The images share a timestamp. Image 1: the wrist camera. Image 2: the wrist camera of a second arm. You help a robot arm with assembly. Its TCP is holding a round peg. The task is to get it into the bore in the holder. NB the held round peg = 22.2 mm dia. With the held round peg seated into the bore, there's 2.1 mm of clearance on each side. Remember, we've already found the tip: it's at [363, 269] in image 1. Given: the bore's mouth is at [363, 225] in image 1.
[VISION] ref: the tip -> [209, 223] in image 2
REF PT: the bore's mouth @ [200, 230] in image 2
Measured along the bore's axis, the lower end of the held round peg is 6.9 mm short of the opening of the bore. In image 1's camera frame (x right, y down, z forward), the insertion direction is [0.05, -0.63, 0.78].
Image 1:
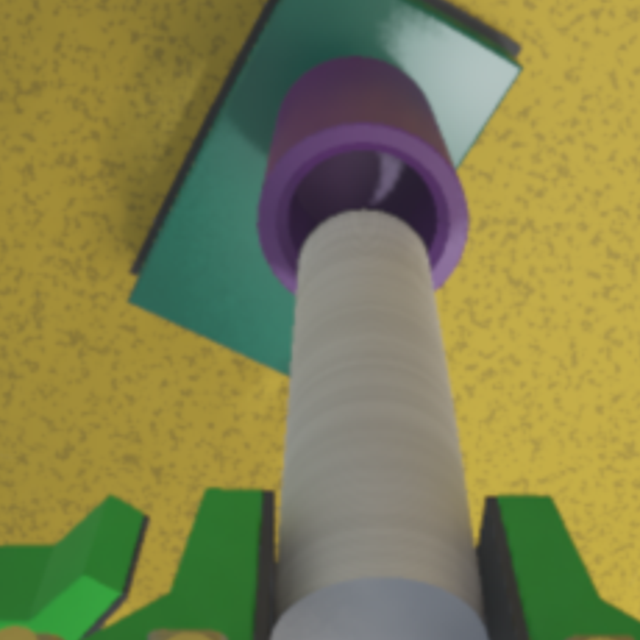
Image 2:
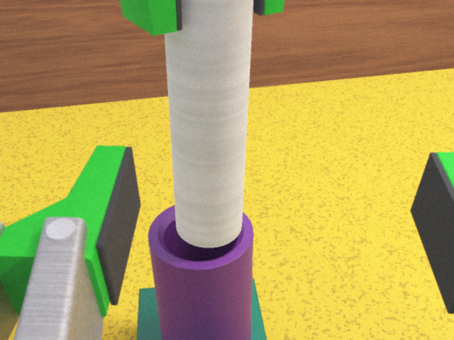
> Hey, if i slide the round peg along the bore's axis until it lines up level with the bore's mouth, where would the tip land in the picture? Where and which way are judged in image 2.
[209, 239]
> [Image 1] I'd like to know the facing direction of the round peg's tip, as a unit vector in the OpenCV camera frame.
[0.05, -0.67, 0.74]
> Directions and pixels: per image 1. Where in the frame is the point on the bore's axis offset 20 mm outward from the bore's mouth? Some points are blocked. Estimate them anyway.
[366, 270]
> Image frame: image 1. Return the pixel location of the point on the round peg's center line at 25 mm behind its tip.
[367, 344]
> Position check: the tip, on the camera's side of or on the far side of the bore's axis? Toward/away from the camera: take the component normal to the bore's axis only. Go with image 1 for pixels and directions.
Far side
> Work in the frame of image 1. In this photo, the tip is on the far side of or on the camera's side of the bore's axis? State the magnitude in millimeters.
6 mm to the far side
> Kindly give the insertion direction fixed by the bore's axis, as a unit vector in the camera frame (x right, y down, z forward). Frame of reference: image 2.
[0.01, 0.83, 0.56]
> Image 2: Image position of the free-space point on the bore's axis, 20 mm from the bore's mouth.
[198, 184]
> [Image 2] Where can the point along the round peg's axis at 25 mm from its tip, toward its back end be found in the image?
[208, 164]
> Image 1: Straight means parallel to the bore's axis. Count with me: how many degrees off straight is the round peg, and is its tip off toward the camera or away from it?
3 degrees, toward the camera.
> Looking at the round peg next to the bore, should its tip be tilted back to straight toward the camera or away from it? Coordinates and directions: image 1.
Its tip should be tilted back away from the camera.
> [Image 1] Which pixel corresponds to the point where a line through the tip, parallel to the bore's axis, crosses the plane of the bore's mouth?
[362, 254]
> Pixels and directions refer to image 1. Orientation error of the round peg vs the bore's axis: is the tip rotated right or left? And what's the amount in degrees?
0 degrees
